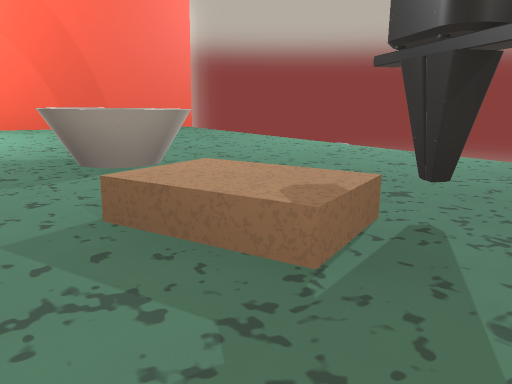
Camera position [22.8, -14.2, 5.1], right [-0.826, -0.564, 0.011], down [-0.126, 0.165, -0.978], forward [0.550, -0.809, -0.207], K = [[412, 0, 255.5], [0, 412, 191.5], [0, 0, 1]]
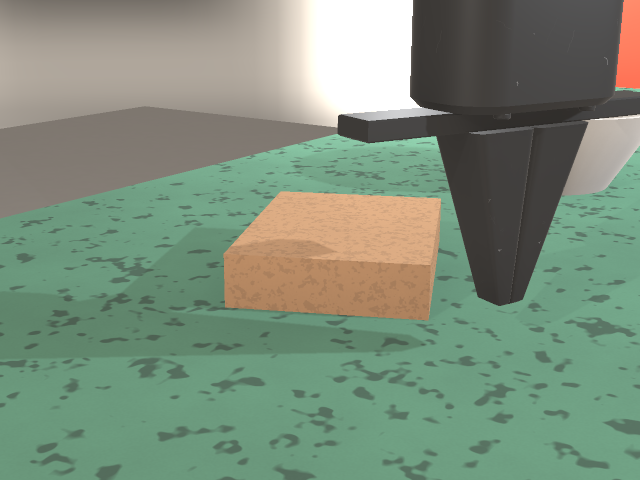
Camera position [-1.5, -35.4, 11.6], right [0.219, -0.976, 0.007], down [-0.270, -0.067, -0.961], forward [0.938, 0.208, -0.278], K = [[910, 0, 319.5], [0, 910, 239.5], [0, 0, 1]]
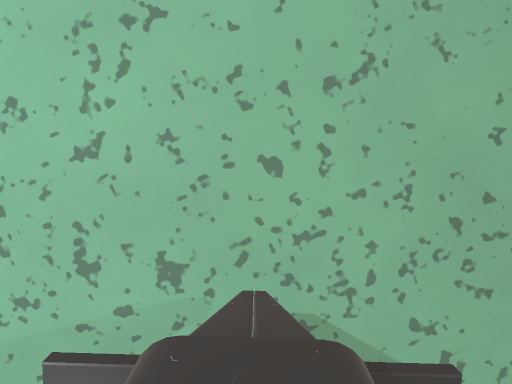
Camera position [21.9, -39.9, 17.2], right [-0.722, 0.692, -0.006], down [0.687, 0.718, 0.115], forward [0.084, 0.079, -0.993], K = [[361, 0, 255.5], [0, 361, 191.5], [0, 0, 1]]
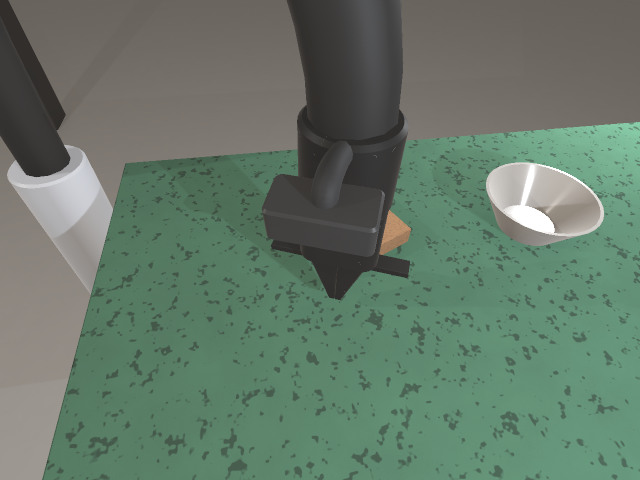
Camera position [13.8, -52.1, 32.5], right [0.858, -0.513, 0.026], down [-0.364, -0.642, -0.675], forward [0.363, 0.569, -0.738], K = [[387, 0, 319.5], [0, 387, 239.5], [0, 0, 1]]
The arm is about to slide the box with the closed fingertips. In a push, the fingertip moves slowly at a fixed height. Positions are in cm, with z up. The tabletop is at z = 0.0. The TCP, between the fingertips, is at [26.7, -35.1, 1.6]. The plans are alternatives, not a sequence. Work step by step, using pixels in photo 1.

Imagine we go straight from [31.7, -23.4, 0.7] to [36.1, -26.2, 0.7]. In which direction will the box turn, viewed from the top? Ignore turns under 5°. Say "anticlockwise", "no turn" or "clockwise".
Center of mass: [245, 197]
Path: [187, 241] to [158, 205]
Looking along the push, its line passes 3.7 cm left of the center of mass.
Pushing on the left turns it clockwise.
Answer: clockwise

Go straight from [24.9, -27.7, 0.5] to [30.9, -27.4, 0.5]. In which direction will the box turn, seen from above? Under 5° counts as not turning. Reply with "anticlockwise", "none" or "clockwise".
Center of mass: [245, 197]
Path: [439, 254] to [273, 225]
Looking along the push, its line passes 1.5 cm left of the center of mass.
Pushing on the left turns it clockwise.
Answer: clockwise

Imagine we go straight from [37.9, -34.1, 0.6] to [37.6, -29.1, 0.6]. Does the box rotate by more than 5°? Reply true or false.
Center of mass: [245, 197]
Path: [234, 178] to [180, 192]
Looking along the push, its line passes 4.3 cm right of the center of mass.
Pushing on the right turns it counterclockwise.
Answer: true

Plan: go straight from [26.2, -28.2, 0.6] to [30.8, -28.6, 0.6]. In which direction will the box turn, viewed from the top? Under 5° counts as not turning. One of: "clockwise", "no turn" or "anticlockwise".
Center of mass: [245, 197]
Path: [402, 239] to [290, 215]
The line of the push goes through the center of mass.
That leaves almost no lever to turn it.
Answer: no turn

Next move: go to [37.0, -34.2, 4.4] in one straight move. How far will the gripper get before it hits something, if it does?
Path of the gripper's tip: [434, 180] to [248, 115]
Height above the table: 1.6 cm to 4.4 cm
Nothing is in the way.
Answer: All the way
